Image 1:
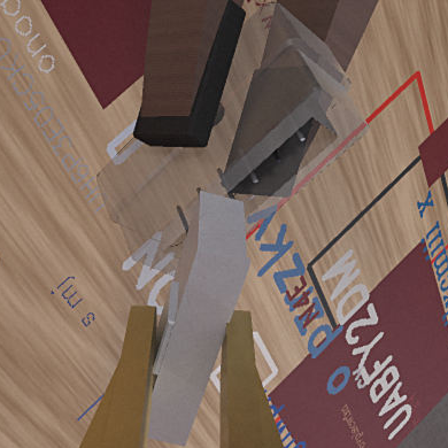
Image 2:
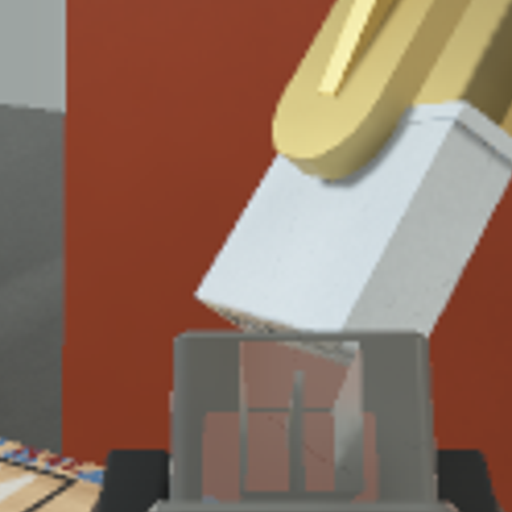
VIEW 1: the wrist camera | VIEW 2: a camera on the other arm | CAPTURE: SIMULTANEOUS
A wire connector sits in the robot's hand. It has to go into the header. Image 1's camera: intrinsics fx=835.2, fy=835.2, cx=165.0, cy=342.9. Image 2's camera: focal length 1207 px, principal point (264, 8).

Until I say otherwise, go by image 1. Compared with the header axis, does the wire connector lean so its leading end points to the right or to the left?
Right

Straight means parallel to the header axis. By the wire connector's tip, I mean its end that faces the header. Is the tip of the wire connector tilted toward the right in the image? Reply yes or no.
yes

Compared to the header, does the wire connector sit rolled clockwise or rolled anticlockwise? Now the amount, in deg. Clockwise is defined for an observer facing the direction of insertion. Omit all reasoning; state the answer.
27.8 degrees anticlockwise

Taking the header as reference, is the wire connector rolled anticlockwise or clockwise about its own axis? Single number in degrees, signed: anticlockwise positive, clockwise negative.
27.8

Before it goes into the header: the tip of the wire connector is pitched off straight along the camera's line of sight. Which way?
Away from the lens

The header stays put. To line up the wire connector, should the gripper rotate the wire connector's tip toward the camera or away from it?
Rotate the tip 28.9° toward the camera.

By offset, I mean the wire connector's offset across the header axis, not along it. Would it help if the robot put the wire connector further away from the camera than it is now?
No

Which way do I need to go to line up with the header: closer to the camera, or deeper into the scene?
Closer to the camera.

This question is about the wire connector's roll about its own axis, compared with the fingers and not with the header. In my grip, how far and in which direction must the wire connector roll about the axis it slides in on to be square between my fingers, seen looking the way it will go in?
13.0° counterclockwise

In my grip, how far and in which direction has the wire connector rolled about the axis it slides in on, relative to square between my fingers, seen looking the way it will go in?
13.0° clockwise

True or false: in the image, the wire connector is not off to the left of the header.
False

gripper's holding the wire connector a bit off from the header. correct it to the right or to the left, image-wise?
to the right
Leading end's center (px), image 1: (194, 282)
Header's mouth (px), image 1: (247, 196)
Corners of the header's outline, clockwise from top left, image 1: (162, 252), (312, 116), (339, 136), (192, 264)
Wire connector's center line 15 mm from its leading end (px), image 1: (192, 321)
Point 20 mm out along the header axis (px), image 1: (285, 274)
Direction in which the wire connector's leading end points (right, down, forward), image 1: [0.05, -0.55, 0.83]
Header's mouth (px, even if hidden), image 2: (294, 380)
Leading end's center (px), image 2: (285, 335)
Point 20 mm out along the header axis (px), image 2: (292, 169)
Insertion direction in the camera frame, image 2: [0.00, 0.91, -0.42]
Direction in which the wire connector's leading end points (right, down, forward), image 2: [-0.50, 0.80, -0.32]
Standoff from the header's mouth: 7.2 mm
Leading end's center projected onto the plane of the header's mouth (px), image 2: (285, 406)
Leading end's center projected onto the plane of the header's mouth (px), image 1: (183, 255)

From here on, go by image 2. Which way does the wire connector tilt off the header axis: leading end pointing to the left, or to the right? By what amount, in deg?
30.4 degrees left
